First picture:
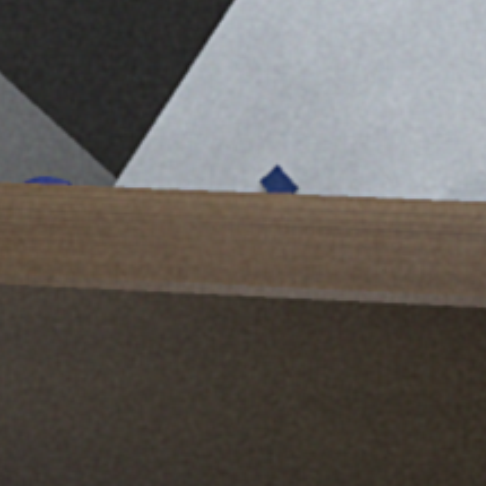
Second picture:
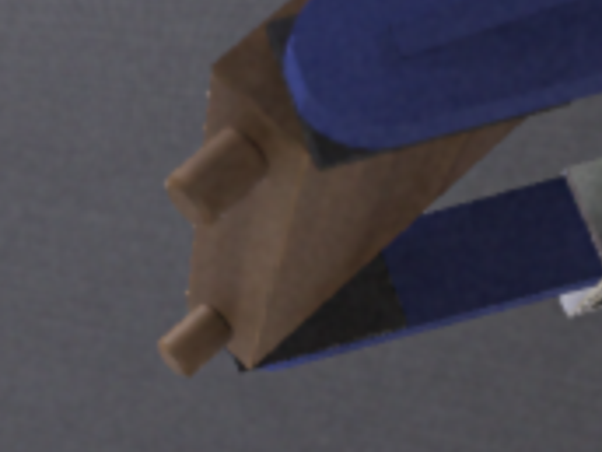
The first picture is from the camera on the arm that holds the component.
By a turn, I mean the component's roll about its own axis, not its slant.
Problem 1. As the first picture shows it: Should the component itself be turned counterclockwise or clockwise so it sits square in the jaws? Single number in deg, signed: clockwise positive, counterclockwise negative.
-2
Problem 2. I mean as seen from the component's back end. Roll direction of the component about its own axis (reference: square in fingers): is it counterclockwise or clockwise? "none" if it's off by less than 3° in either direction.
none
